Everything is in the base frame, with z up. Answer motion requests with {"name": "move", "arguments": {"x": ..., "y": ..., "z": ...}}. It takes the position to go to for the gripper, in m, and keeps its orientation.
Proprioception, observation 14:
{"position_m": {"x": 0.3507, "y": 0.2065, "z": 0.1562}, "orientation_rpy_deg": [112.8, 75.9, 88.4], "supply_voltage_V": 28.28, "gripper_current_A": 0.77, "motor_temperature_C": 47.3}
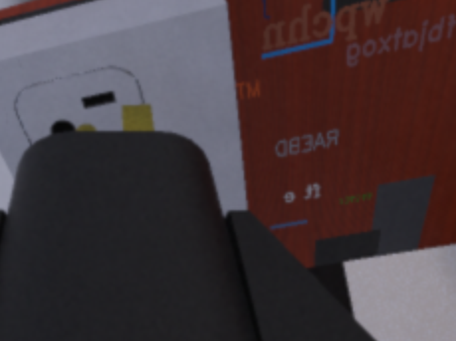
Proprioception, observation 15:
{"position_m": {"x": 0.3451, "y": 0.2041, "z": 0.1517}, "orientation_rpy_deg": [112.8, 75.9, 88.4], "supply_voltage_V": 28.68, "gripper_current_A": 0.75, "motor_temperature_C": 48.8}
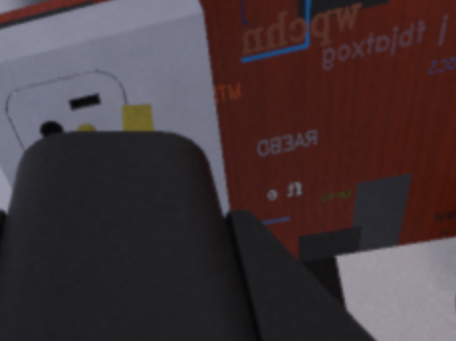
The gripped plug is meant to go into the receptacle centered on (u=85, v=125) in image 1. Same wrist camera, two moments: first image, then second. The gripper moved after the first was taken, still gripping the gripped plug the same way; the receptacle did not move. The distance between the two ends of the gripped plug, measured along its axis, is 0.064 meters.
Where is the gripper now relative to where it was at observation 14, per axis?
{"x": -0.0056, "y": -0.0024, "z": -0.0045}
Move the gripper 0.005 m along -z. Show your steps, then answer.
Now at {"x": 0.3451, "y": 0.2041, "z": 0.1517}
Move by {"x": 0.0000, "y": 0.0000, "z": -0.0050}
x: 0.3451 + 0.0000 = 0.3451
y: 0.2041 + 0.0000 = 0.2041
z: 0.1517 - 0.0050 = 0.1467
So: {"name": "move", "arguments": {"x": 0.3451, "y": 0.2041, "z": 0.1467}}
